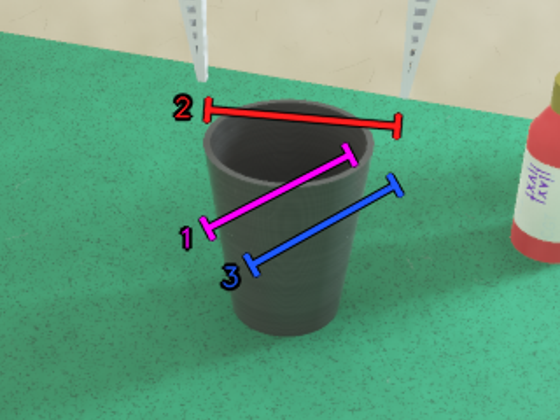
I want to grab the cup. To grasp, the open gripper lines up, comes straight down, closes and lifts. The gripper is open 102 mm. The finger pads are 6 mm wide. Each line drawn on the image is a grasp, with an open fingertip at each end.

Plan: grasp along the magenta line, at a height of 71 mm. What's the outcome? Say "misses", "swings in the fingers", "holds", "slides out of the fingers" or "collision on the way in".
holds
